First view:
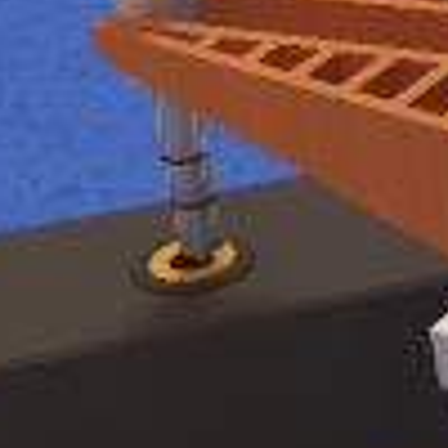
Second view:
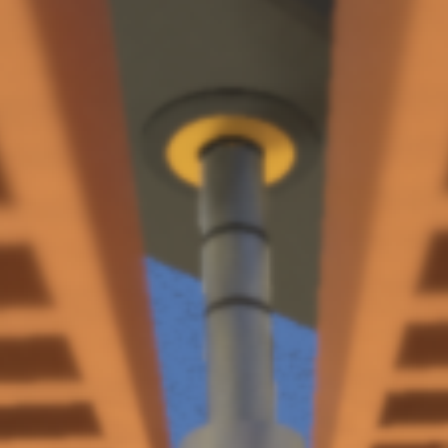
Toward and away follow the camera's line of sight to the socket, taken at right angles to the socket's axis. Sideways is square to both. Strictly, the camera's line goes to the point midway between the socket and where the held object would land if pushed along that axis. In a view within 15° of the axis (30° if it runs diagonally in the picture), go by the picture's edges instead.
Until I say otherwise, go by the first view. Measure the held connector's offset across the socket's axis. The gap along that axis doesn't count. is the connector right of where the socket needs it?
yes

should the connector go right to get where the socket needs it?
no

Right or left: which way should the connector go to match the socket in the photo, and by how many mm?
Left, 1.8 mm

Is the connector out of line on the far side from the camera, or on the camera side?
On the camera side, 2.0 mm.

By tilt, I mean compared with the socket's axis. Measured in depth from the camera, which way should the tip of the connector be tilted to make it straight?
Toward the camera

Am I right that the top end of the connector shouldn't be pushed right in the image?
Yes

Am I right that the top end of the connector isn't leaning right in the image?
No
